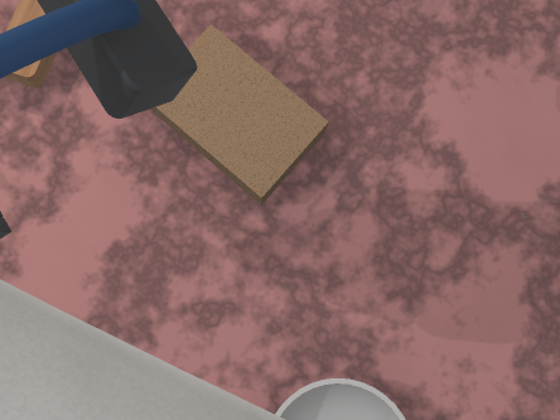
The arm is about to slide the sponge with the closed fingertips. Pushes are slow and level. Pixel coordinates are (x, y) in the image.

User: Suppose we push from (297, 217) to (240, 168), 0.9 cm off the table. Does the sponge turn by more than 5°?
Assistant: Yes.
